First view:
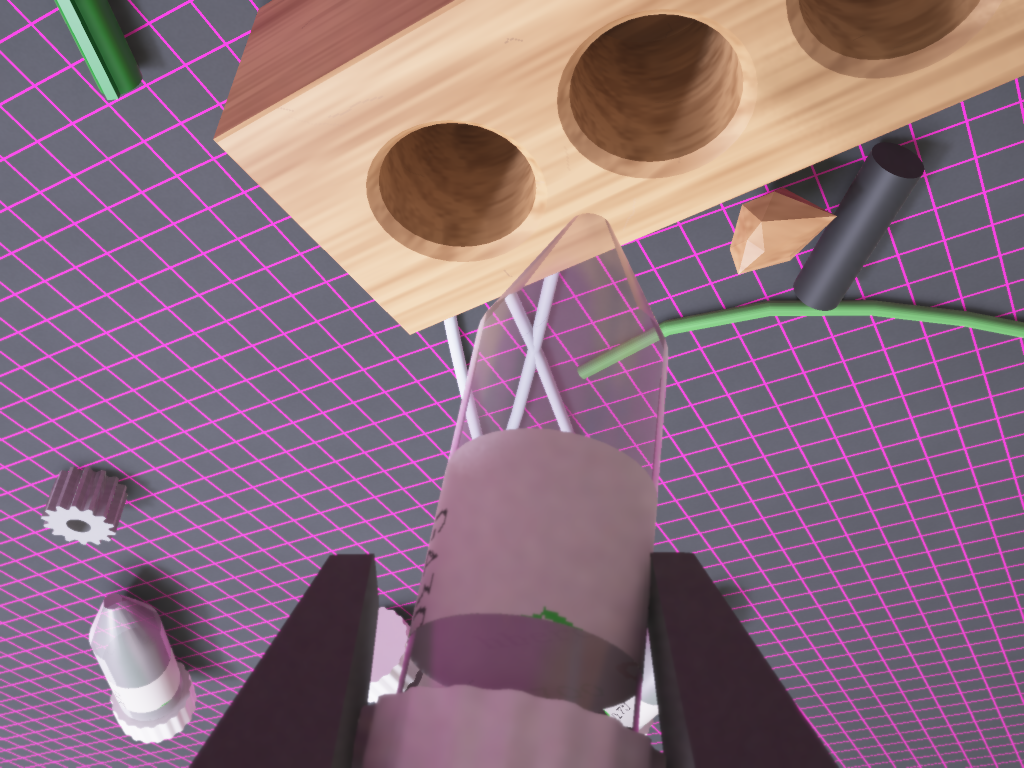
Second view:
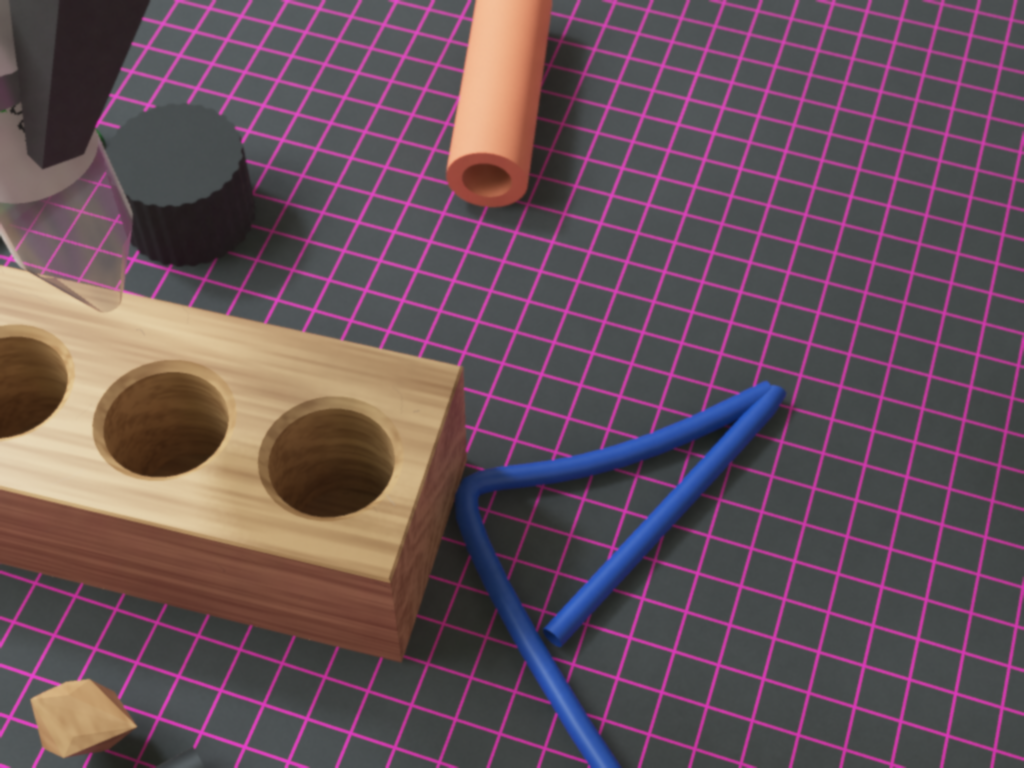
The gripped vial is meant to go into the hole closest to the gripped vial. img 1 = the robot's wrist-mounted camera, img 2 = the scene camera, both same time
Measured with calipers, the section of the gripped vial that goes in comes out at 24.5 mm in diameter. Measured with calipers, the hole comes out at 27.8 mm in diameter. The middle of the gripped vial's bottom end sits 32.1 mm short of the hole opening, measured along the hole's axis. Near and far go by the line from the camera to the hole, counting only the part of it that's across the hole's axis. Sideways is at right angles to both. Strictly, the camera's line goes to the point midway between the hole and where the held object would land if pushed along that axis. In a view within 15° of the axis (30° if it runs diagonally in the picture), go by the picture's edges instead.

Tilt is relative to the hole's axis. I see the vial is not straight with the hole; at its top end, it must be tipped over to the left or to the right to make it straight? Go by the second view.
It must be tipped to the right.

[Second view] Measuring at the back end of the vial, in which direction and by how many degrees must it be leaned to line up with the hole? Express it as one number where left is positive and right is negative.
-5°

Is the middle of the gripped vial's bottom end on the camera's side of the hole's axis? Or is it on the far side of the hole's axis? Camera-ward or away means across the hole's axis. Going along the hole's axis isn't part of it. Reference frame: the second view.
Far side

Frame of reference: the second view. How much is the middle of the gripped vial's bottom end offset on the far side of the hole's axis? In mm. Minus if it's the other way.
+11

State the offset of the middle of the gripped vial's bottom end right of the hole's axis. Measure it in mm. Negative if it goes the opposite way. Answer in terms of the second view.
-3

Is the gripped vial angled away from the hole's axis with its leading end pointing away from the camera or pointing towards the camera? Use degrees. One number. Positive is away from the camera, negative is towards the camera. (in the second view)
-5
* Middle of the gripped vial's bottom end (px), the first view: (589, 229)
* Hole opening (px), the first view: (656, 99)
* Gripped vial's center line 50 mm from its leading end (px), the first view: (542, 542)
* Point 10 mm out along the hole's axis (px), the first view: (660, 138)
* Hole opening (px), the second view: (164, 418)
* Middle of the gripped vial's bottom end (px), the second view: (107, 301)
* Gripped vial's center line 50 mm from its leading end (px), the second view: (19, 127)
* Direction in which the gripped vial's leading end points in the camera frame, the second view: [0.11, 0.59, 0.80]
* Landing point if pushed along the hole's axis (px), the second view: (137, 386)
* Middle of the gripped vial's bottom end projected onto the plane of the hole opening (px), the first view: (586, 94)

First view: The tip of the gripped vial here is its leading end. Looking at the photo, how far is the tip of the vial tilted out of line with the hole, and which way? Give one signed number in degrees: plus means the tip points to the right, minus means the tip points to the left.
7°

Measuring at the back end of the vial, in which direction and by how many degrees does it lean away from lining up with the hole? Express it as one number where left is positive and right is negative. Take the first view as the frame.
+7°
